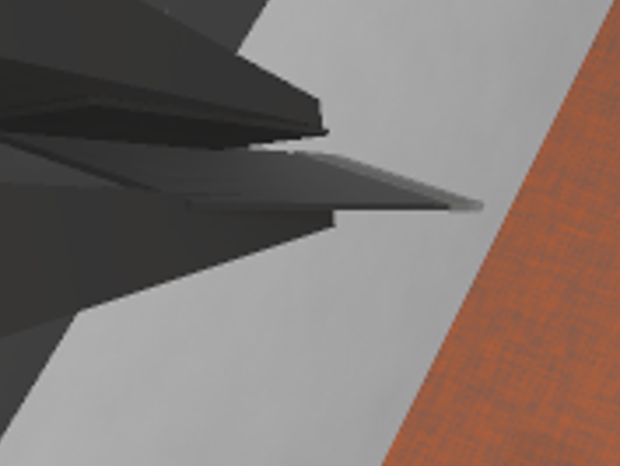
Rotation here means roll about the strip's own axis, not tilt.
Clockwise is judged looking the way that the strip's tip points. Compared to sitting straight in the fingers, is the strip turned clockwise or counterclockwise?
clockwise
